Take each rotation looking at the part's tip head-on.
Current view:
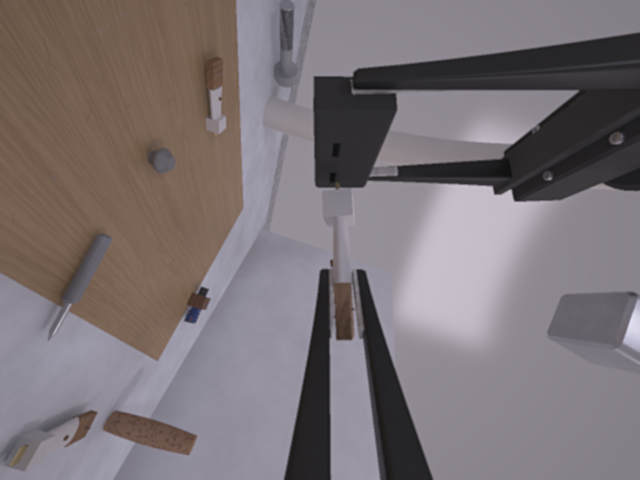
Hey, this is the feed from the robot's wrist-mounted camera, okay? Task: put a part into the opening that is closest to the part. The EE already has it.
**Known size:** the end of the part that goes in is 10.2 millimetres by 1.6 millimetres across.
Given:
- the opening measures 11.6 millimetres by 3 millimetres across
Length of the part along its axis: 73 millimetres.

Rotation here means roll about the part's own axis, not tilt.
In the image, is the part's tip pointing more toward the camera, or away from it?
Away
